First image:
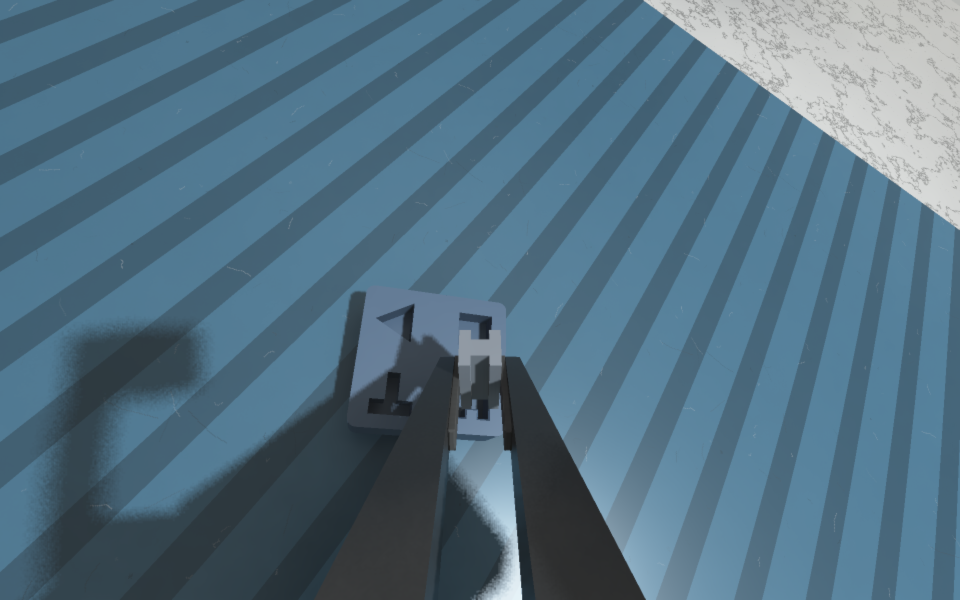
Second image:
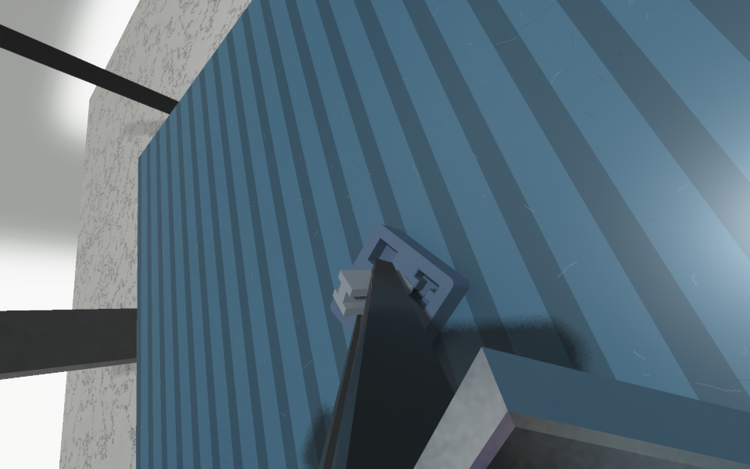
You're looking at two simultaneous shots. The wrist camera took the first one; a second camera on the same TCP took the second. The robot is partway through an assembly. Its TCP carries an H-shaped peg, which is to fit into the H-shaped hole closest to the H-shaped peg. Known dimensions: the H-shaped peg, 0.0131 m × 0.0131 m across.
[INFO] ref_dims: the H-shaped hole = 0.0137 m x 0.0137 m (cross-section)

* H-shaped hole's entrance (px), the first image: (472, 400)
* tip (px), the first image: (479, 391)
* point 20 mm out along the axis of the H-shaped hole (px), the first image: (485, 390)
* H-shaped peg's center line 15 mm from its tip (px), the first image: (479, 371)
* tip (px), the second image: (401, 290)
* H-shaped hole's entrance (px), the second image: (420, 288)
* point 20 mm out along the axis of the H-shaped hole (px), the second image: (398, 287)
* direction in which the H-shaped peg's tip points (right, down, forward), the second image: [0.85, 0.05, 0.52]
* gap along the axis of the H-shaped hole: 16 mm
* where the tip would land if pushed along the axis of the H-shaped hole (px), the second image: (419, 290)
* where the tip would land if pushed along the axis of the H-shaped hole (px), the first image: (469, 400)
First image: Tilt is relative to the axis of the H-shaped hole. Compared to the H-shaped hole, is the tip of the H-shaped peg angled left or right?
Right.
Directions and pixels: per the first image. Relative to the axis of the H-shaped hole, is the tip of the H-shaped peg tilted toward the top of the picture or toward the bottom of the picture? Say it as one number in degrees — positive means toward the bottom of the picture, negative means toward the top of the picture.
15
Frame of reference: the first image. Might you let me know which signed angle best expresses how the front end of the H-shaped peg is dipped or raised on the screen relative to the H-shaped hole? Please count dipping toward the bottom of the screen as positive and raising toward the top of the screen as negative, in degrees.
+15°
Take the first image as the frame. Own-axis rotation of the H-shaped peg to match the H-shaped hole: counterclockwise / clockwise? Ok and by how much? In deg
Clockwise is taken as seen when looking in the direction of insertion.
0°
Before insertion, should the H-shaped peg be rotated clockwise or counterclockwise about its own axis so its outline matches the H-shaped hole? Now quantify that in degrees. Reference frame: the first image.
0°
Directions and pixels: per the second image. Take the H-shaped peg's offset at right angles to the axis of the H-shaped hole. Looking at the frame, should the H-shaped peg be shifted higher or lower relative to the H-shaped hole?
Higher
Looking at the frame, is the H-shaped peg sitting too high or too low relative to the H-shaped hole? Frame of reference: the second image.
Too low
